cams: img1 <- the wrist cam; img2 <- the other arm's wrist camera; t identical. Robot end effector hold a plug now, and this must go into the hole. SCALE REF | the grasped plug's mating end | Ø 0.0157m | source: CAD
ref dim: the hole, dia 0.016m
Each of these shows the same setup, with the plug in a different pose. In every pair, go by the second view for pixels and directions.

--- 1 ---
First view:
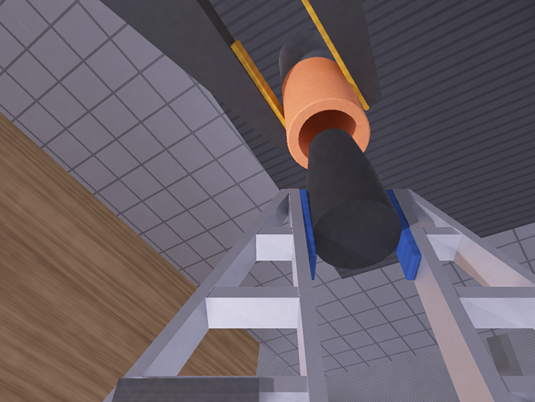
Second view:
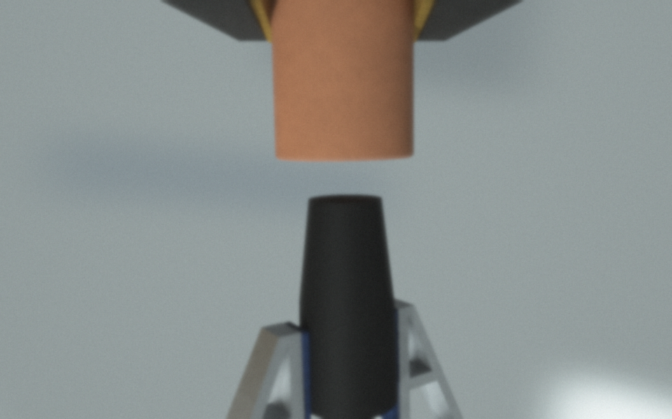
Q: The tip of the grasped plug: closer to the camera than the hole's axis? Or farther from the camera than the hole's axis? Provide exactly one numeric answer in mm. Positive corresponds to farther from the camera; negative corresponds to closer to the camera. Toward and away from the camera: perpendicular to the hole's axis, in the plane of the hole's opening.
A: 0.0

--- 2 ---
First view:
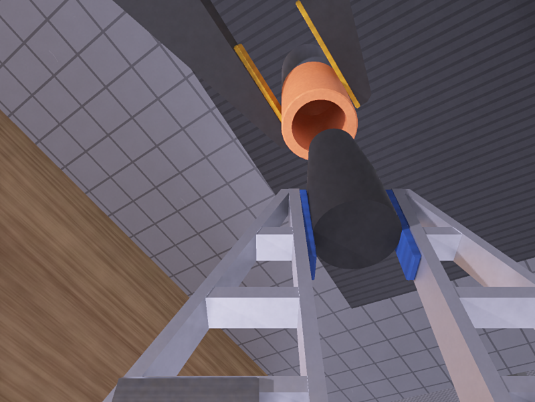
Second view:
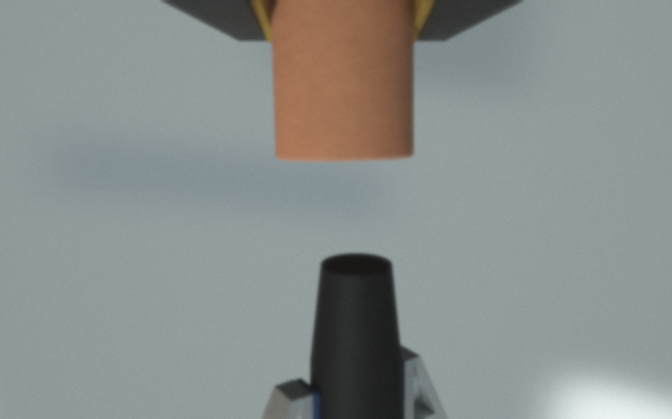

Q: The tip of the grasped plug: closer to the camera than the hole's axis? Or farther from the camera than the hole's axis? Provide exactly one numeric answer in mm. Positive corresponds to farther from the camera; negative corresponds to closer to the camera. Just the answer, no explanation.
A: 0.8

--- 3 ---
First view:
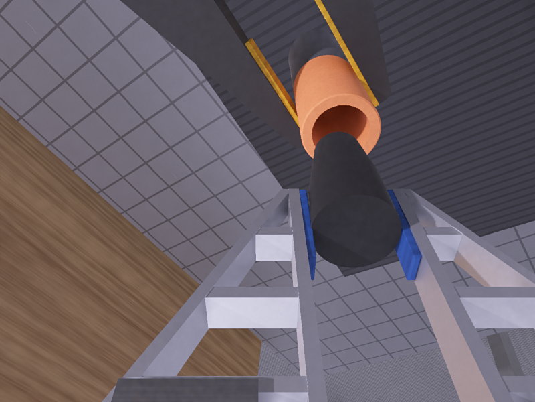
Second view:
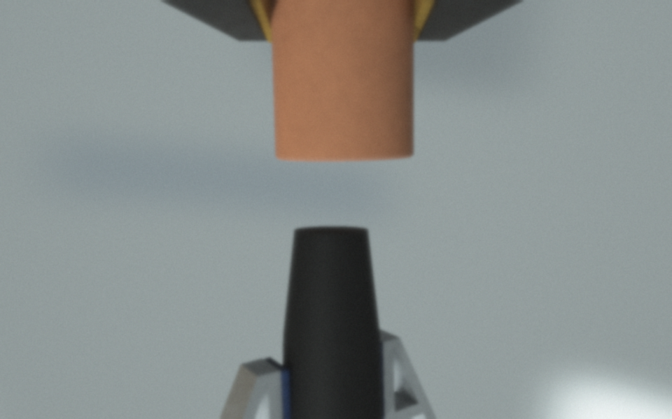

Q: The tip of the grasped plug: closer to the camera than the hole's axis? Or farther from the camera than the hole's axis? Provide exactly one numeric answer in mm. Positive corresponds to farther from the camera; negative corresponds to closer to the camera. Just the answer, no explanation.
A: -1.3

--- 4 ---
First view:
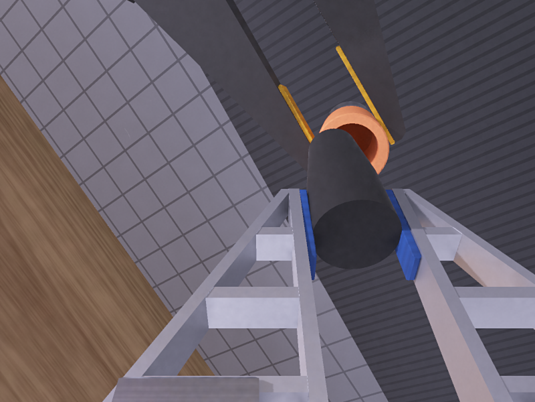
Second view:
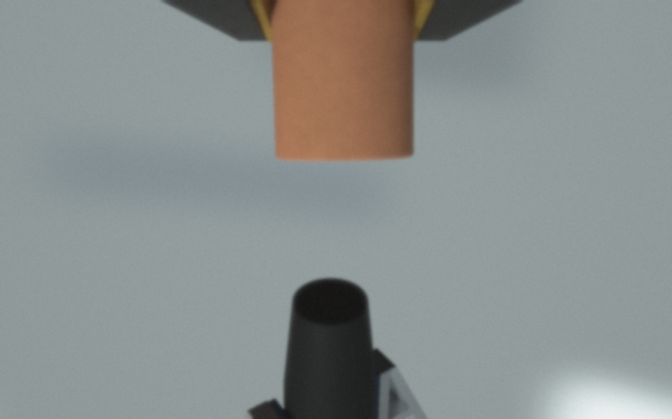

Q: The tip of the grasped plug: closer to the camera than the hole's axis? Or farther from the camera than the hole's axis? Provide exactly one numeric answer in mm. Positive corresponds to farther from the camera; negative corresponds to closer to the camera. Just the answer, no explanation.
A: -5.7
